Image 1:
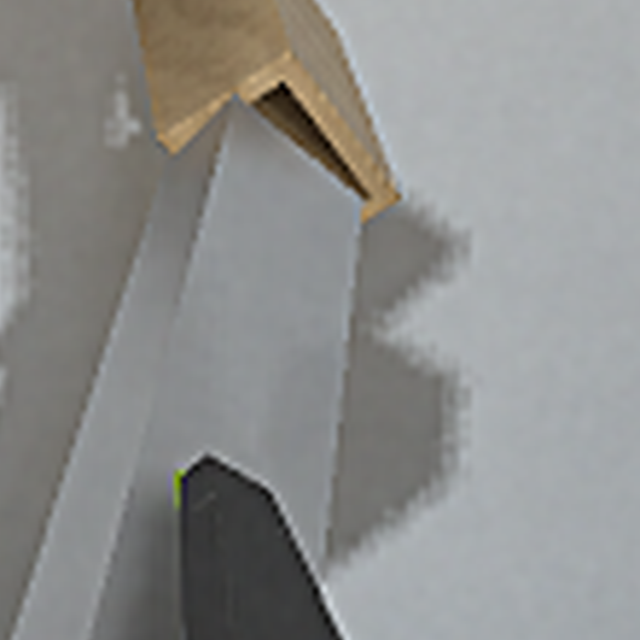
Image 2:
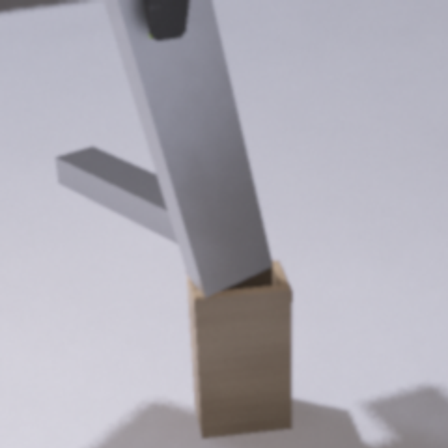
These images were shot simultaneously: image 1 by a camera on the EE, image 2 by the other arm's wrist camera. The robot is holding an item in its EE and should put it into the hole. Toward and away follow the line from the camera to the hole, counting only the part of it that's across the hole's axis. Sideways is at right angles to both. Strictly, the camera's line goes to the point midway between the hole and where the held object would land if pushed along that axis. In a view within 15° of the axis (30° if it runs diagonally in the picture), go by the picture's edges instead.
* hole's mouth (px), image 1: [281, 171]
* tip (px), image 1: [263, 180]
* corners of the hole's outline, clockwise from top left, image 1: [187, 143], [284, 80], [373, 199], [278, 254]
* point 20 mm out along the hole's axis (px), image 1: [315, 292]
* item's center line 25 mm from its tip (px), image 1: [233, 317]
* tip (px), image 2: [230, 271]
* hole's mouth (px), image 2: [238, 278]
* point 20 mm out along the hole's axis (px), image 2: [235, 190]
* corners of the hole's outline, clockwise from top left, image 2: [196, 271], [272, 264], [281, 285], [202, 293]
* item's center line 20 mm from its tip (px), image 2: [209, 192]
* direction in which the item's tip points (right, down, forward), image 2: [0.23, 0.68, 0.70]
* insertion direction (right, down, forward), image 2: [0.05, 0.81, 0.58]
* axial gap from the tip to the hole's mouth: 2.5 mm
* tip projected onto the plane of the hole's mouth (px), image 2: [230, 281]
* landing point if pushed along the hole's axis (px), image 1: [259, 166]

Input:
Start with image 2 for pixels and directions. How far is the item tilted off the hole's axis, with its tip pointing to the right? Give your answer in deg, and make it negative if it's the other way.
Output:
11

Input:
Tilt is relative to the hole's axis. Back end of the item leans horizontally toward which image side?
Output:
Left

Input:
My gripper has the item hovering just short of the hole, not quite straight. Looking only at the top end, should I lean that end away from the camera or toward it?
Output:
Away from the camera.

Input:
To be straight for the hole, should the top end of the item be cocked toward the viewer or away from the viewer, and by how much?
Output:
Away from the viewer, 10°

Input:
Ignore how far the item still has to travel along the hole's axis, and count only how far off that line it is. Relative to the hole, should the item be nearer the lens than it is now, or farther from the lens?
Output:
Farther

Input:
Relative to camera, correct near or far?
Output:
Far

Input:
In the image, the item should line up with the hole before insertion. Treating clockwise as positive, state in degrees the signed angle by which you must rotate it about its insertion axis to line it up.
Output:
+15°

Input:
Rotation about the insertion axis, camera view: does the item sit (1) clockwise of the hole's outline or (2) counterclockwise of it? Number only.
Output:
2

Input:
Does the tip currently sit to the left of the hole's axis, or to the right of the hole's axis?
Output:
left

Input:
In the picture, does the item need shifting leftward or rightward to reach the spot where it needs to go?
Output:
It needs shifting rightward.

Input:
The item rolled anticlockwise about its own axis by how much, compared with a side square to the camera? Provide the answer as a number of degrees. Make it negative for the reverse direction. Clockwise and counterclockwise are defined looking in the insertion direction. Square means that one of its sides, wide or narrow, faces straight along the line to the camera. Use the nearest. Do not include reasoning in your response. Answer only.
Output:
16
